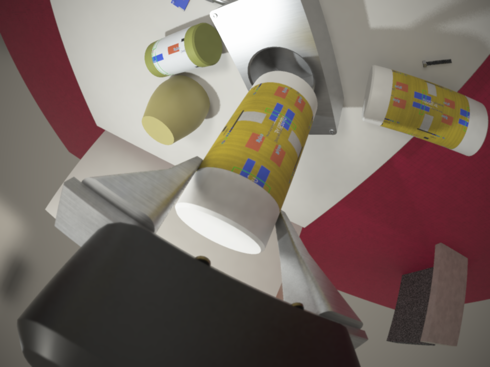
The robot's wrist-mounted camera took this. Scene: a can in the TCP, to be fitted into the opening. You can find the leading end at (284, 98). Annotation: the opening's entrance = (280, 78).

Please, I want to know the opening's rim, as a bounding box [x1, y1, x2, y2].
[249, 48, 312, 104]
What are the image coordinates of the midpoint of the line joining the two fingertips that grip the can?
(239, 189)
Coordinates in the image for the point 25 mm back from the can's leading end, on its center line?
(276, 114)
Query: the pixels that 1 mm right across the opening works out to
1.0
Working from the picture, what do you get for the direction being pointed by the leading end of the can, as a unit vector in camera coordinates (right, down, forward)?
[0.40, -0.79, 0.47]
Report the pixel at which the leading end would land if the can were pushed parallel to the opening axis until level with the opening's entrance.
(290, 88)
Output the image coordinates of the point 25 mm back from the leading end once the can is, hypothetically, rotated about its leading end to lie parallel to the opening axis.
(276, 114)
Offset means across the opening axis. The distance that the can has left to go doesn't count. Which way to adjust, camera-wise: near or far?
Near.
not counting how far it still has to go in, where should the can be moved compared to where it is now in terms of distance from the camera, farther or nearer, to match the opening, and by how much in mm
nearer, 5 mm
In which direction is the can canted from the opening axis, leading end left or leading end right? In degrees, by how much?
1° left
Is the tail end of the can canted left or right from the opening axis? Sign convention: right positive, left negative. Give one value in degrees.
1
